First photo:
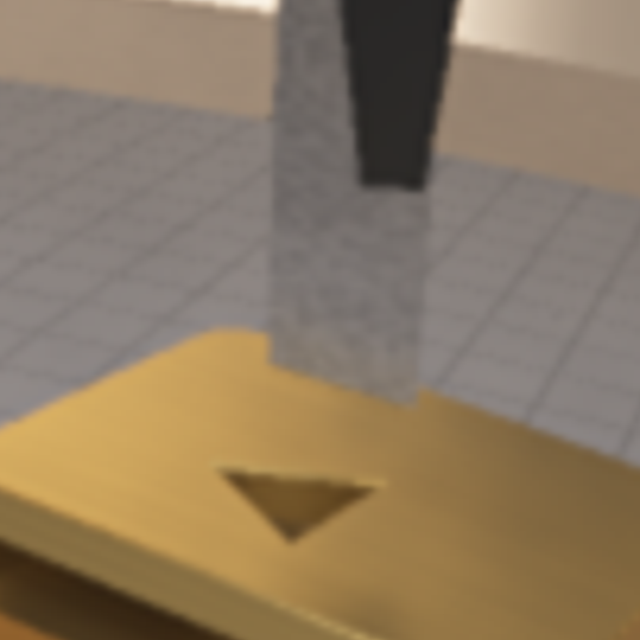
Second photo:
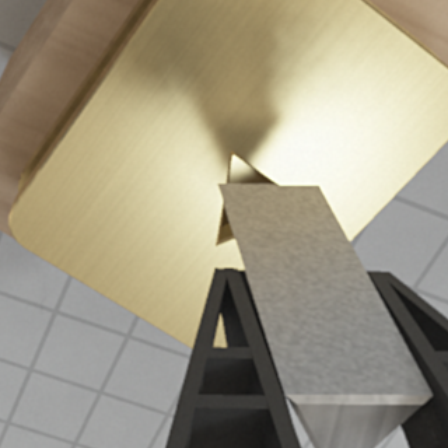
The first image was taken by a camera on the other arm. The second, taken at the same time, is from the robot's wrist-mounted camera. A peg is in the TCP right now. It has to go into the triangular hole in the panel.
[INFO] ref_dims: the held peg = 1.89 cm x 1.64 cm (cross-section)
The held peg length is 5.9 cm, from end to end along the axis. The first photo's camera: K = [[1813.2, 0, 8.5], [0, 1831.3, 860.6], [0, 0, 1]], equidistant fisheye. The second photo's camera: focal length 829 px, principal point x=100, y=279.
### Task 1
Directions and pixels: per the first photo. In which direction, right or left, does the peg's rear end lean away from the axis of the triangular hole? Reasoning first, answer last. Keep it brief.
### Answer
Tip at x=363, y=374
20 mm back along its center line: x=372, y=209
If it were straight, that would be at x=382, y=206
The difference has a component of 9.3 px left
At about 9.23 px/mm, that's 9.3 / 9.23 = 1.0 mm
Its rear end leans asin(1.0 / 20) = 3° that way, so its tip points right
Answer: Left
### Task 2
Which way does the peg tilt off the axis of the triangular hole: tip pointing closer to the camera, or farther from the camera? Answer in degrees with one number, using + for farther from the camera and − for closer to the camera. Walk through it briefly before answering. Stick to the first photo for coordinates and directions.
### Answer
If it were straight, the peg would be seen about 68° from end-on
It's seen about 63° from end-on
Its rear end leans 68 - 63 = 5° closer to the camera, so its tip points farther from the camera
Answer: 5
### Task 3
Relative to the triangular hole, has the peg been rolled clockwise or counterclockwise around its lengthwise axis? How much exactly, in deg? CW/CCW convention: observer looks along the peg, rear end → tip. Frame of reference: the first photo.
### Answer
Counterclockwise, 32 degrees
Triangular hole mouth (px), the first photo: x=295, y=494
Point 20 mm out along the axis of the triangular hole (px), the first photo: x=311, y=334
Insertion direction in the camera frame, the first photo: [-0.02, 0.78, 0.62]
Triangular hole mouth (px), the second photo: x=253, y=203
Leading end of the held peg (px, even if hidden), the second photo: x=263, y=208
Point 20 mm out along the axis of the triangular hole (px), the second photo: x=266, y=249
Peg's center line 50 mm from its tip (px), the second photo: x=334, y=386
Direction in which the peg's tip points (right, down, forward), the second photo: [-0.03, -0.56, 0.83]
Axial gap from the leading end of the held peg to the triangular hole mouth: 15.6 mm
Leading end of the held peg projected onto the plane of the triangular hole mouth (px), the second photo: x=253, y=174
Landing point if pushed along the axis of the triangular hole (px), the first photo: x=348, y=496
